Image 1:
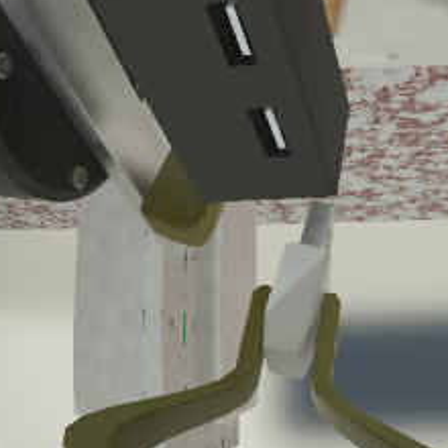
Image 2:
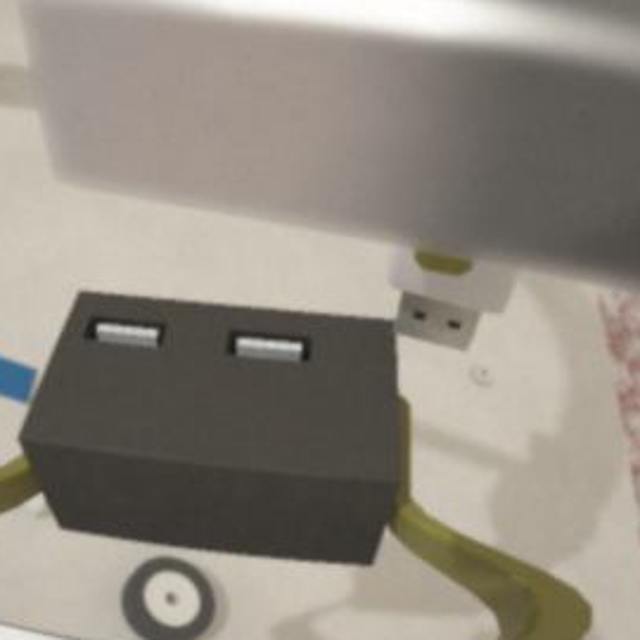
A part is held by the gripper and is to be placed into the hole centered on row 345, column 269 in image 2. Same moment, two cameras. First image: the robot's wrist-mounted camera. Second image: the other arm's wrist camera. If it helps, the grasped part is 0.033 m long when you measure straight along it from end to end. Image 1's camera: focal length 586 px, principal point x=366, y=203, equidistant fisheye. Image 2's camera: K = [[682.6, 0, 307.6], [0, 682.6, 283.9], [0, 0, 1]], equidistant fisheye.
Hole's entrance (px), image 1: x=270, y=133
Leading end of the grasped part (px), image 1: x=323, y=218
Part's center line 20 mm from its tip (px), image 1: x=300, y=301
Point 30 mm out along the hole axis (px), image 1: x=234, y=273
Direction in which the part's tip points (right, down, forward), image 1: [0.18, -0.78, 0.60]
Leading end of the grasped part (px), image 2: x=432, y=332
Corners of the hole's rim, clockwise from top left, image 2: x=229, y=329, x=312, y=336, x=310, y=362, x=224, y=354
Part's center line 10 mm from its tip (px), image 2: x=445, y=289
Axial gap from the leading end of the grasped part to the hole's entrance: 1.1 mm
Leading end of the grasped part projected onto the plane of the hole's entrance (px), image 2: x=430, y=337
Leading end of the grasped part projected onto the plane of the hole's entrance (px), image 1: x=323, y=214

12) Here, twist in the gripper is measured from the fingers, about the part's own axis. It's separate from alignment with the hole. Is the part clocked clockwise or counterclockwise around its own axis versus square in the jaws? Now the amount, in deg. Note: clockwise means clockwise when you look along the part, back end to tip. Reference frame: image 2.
0.0°

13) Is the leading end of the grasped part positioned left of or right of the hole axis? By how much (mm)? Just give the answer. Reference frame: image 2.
24.2 mm right

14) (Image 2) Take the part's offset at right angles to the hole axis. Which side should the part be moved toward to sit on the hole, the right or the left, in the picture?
left

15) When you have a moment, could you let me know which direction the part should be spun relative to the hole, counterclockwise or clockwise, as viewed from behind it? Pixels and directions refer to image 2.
Counterclockwise

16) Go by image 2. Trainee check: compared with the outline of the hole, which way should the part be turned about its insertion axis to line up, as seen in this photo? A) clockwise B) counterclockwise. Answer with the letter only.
B

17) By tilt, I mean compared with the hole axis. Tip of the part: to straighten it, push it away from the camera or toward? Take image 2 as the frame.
Toward

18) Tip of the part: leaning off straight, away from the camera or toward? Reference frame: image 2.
Away

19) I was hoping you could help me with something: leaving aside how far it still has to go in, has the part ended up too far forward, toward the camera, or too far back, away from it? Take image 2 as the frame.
back

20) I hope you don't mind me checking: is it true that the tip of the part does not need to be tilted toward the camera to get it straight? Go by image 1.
Yes

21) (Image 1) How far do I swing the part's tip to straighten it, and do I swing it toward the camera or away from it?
2.4°, away from the camera
